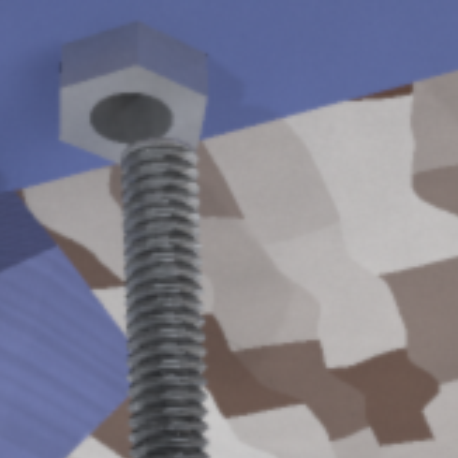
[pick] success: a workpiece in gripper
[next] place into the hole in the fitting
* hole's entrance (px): (131, 119)
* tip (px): (159, 154)
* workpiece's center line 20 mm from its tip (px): (165, 346)
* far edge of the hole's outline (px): (131, 144)
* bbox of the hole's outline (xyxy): [89, 92, 173, 144]
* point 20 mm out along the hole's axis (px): (129, 292)
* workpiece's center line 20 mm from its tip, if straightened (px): (158, 335)
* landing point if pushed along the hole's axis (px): (159, 104)

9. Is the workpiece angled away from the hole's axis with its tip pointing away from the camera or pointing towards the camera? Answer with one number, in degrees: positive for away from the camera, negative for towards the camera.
-8

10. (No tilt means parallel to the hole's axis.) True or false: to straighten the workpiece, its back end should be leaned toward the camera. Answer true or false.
true

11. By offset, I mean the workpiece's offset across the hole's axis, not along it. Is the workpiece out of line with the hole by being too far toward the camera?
Yes

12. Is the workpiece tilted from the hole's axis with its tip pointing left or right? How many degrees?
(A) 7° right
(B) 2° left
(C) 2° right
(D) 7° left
B
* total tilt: 8°
